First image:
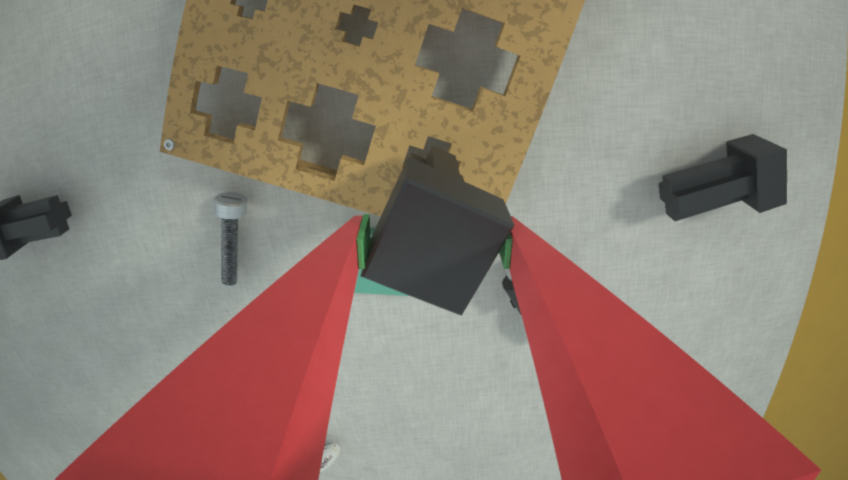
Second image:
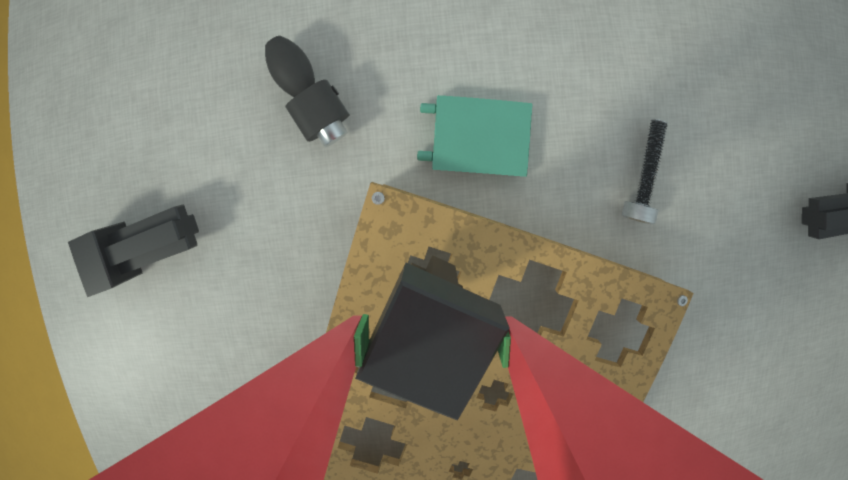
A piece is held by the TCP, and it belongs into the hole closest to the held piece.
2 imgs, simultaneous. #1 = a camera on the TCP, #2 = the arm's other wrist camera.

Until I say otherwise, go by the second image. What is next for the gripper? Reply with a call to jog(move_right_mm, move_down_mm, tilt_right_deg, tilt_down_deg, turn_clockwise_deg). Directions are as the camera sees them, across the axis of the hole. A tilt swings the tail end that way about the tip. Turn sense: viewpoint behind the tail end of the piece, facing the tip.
jog(0.0, -0.1, 0, 0, -7)
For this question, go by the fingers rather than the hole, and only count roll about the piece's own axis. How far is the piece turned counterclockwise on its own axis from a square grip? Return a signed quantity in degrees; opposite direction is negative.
-25
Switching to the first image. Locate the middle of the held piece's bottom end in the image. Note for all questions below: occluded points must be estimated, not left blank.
[431, 174]
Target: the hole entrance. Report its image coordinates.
[431, 164]
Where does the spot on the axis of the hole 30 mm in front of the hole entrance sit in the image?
[432, 185]
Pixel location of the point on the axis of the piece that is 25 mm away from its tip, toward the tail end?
[432, 194]
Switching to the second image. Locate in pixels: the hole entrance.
[432, 274]
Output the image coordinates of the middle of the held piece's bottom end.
[431, 284]
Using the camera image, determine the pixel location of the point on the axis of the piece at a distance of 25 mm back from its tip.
[431, 302]
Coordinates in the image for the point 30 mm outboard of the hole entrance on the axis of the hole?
[431, 294]
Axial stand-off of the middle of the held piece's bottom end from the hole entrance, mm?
15 mm
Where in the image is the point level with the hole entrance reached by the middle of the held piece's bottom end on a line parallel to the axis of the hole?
[432, 275]
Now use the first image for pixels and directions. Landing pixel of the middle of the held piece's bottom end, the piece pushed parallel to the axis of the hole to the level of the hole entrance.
[431, 164]
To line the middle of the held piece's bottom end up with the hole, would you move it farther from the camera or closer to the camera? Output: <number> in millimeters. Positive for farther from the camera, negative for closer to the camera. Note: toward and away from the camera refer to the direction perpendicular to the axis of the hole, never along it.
0
